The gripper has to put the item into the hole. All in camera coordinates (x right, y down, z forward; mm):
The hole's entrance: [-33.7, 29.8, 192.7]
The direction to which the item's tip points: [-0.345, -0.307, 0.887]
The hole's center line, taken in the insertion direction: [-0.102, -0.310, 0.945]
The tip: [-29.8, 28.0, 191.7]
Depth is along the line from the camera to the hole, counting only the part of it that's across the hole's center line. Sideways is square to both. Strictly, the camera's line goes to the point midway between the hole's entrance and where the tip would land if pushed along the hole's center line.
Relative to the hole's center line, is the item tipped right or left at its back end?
Right

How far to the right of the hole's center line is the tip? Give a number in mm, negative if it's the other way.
3.5

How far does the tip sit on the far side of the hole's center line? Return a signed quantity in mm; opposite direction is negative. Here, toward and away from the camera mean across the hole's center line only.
-2.5
